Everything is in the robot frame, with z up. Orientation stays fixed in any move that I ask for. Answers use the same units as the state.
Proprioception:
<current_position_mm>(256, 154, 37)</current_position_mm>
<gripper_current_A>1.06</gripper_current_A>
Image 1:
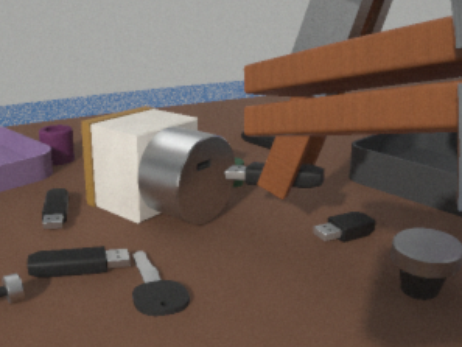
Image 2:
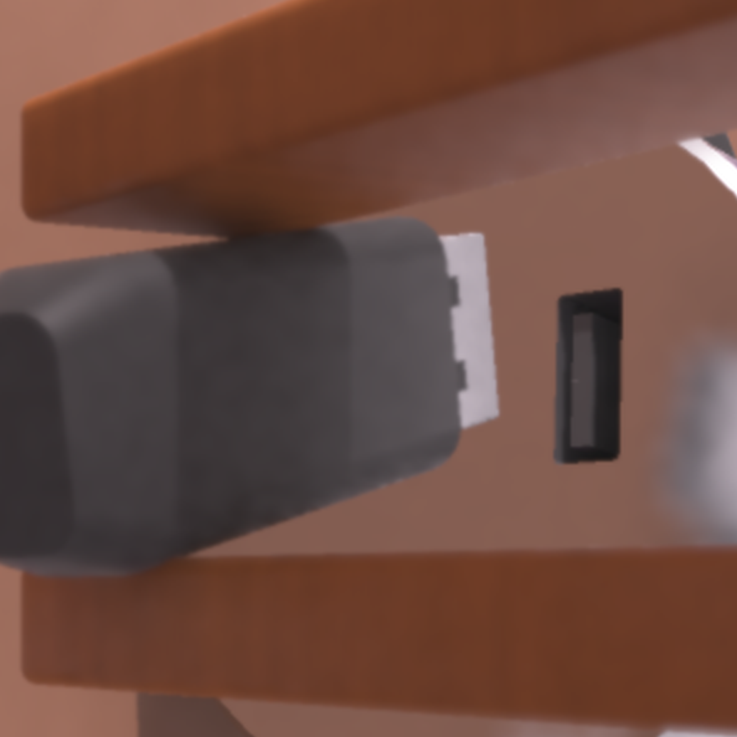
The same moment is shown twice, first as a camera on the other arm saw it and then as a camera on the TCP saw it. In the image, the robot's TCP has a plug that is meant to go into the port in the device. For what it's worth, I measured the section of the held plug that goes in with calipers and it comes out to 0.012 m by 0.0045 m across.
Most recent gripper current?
1.06 A
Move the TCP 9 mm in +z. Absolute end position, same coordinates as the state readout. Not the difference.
(256, 154, 46)
